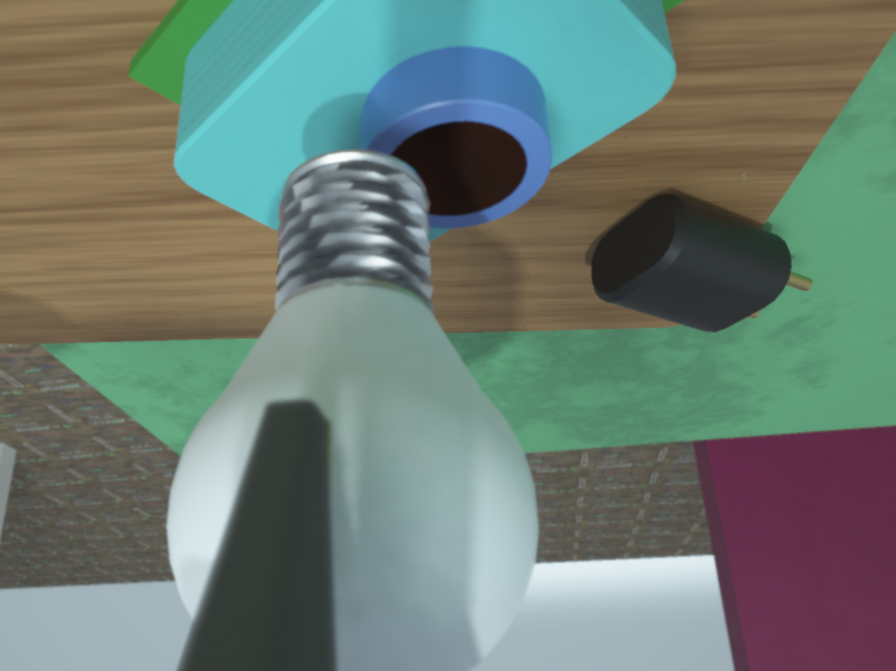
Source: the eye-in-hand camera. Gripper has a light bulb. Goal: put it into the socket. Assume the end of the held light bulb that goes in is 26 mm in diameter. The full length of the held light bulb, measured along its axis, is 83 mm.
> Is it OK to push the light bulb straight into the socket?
No. Shift the light bulb 18.4 mm right and 10.9 mm farther from the camera. Then push it straight in.
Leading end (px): [354, 197]
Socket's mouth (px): [455, 172]
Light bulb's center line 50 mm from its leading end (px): [353, 472]
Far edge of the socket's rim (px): [453, 216]
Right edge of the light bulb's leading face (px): [422, 193]
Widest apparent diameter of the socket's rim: 143 px
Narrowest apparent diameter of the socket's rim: 94 px
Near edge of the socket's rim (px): [458, 121]
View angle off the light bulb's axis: 51.5°
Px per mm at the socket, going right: 5.3
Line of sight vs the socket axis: 50.2°
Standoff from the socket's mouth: 13.3 mm
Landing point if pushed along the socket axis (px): [354, 136]
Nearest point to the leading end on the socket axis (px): [459, 230]
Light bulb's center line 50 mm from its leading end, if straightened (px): [353, 472]
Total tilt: 0.0°
